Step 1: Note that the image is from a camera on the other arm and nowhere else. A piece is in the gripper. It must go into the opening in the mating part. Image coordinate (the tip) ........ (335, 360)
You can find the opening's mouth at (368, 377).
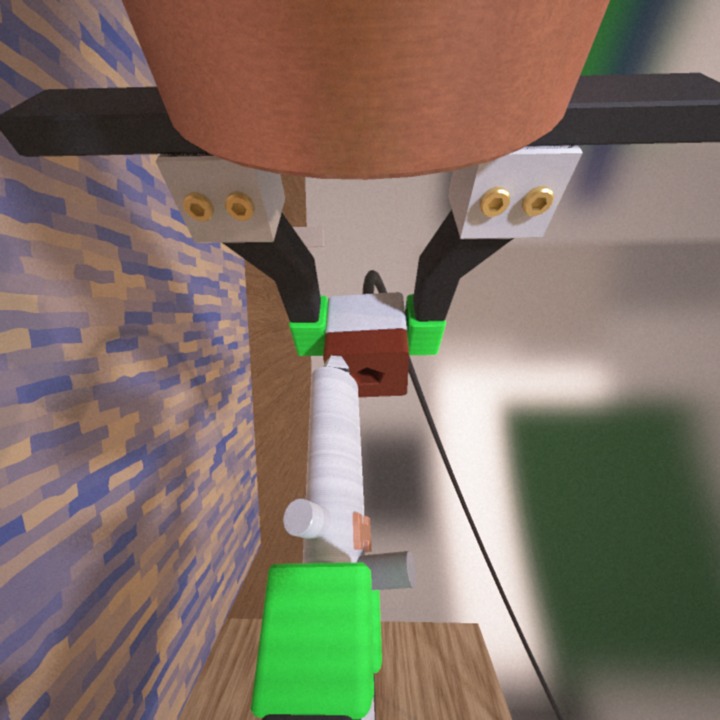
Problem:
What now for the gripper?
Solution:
Tilt the piece's back end 3° to the left, pivoting on its tip. Turn it 17° clockwise, as seen from its back end. Move the piece 9.4 mm to the right and 13.3 mm further from the camera. Then push it straight in.
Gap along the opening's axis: 3.5 mm
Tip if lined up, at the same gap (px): (368, 387)
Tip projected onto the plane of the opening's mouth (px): (335, 349)
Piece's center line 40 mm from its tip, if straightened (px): (324, 532)
